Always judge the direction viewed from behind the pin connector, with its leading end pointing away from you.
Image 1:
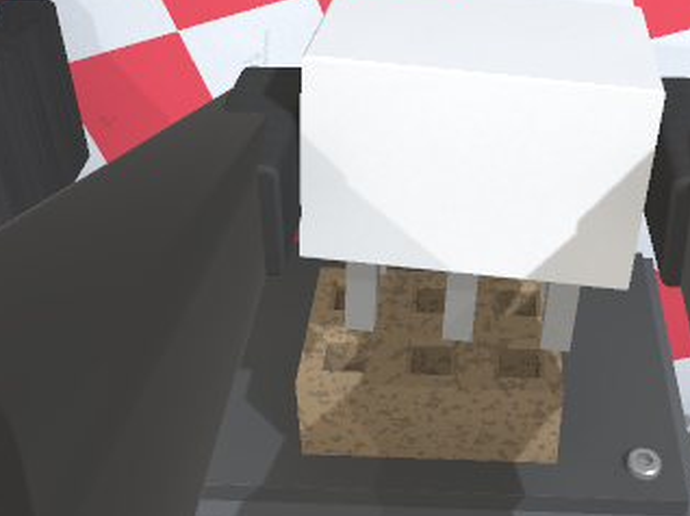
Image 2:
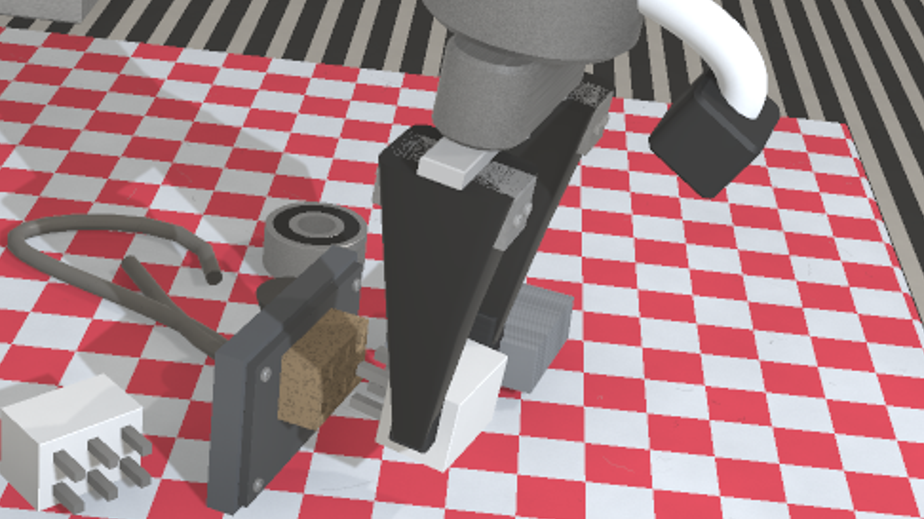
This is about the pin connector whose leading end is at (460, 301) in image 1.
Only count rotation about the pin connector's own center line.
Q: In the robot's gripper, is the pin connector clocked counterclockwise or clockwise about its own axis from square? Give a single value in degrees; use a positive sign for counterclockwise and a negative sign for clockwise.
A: -2
